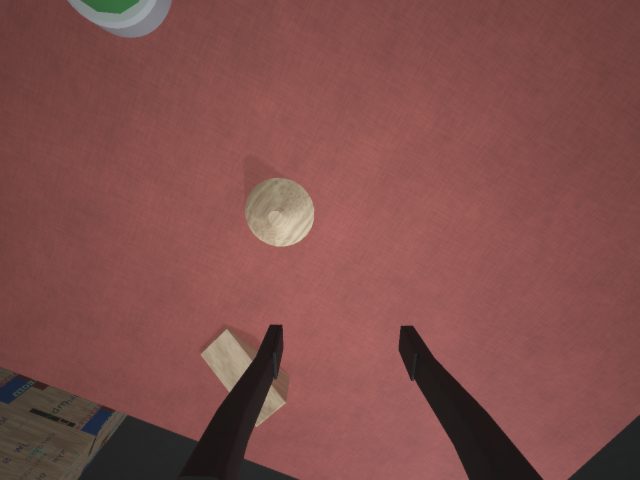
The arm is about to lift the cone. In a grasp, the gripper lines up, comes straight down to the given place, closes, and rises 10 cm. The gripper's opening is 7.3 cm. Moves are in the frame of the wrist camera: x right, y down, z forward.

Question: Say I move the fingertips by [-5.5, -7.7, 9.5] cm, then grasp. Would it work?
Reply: No
